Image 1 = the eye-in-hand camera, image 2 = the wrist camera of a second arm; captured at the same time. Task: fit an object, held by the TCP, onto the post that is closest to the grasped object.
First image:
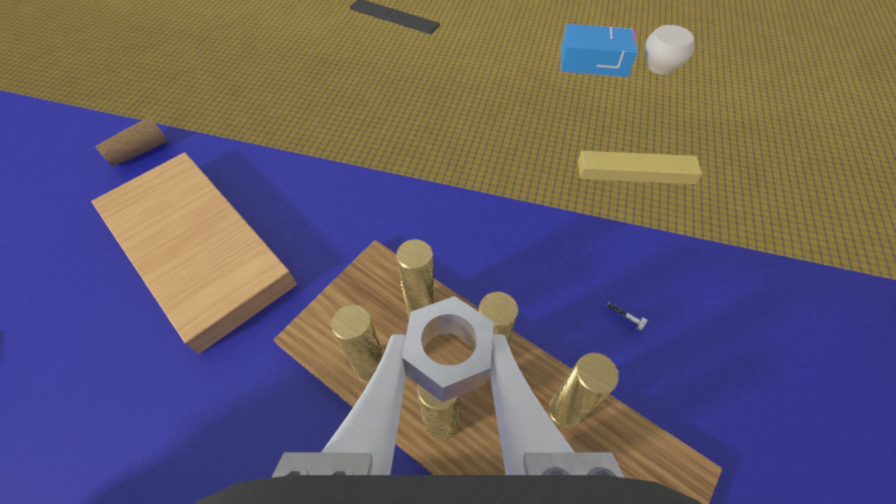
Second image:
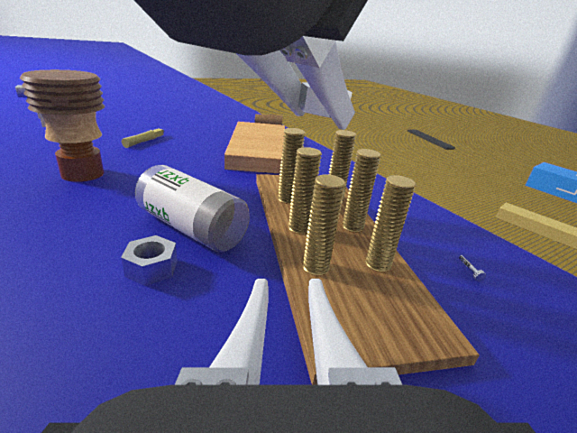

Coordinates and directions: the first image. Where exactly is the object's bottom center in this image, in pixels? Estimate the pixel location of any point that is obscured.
[447, 357]

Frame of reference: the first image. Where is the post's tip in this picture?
[438, 387]

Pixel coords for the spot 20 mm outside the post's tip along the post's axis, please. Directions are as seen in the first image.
[437, 369]

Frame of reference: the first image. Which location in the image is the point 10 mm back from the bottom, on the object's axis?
[448, 344]

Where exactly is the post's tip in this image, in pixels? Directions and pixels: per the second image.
[309, 151]

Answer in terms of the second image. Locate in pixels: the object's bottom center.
[321, 111]

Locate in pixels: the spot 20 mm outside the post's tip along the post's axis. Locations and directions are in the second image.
[313, 118]

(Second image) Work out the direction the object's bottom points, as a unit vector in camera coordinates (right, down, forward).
[-0.15, 0.87, 0.47]

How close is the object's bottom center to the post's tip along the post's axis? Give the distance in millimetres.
24.3 mm

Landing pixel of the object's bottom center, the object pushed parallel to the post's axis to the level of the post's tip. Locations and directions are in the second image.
[316, 151]

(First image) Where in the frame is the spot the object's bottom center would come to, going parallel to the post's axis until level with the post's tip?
[447, 380]

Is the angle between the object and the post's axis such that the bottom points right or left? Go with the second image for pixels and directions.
left

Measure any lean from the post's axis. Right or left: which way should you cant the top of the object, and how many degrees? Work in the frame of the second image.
Left, 3 degrees

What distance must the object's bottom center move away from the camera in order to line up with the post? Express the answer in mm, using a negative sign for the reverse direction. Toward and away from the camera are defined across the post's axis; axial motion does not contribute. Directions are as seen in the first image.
-2.4

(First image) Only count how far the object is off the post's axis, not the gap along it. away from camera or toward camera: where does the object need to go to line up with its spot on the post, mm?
toward camera, 2.4 mm
